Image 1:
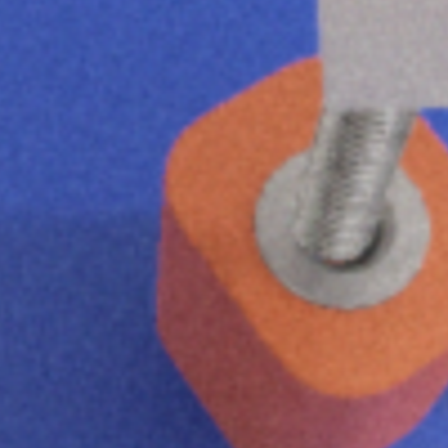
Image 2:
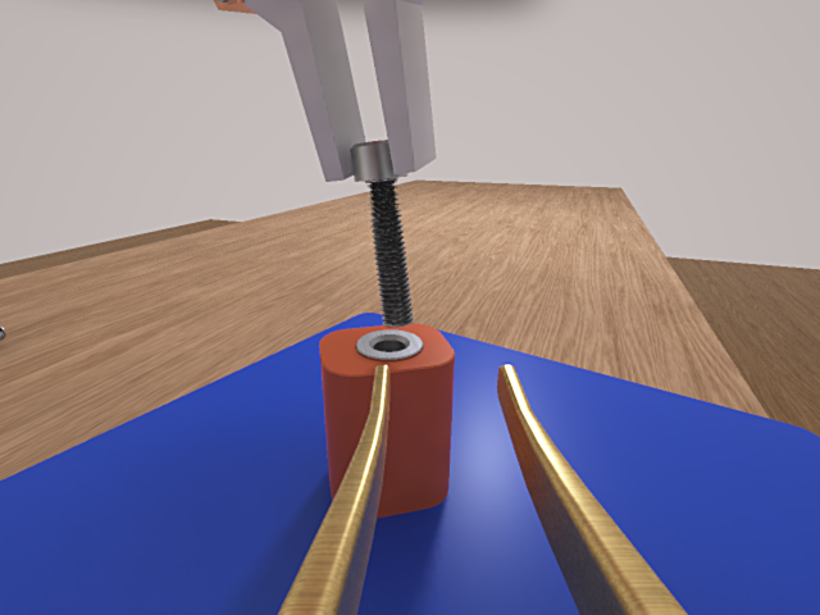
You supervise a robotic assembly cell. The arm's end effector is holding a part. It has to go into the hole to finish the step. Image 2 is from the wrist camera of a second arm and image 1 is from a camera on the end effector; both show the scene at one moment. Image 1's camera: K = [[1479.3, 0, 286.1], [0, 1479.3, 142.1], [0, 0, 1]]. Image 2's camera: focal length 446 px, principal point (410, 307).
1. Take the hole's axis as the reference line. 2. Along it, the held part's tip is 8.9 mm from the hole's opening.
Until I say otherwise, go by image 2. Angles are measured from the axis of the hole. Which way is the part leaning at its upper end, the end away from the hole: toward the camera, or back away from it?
Back away from it
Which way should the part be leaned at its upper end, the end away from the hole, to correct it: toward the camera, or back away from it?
Toward the camera
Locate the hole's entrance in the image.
(389, 342)
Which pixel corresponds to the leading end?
(398, 322)
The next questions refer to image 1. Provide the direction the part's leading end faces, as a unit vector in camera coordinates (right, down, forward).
[-0.14, 0.54, 0.83]
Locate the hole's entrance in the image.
(343, 222)
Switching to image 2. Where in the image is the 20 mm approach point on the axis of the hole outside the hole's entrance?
(388, 285)
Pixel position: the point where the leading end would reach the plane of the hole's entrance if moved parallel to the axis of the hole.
(398, 348)
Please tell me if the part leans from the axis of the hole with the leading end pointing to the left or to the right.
right
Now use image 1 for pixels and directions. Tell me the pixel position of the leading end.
(330, 227)
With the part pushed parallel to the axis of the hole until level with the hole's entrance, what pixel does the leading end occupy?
(321, 253)
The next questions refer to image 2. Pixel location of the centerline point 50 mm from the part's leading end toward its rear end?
(378, 156)
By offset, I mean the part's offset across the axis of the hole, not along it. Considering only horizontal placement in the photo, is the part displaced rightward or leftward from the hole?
It's displaced rightward.
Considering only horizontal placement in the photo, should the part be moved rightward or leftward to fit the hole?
It should be moved leftward.
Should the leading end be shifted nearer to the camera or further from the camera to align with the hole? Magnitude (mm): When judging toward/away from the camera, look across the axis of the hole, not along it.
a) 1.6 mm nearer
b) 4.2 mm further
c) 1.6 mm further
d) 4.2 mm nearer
b
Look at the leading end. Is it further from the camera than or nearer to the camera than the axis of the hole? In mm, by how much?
nearer, 4.2 mm
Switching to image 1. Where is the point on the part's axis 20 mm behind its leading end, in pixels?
(360, 136)
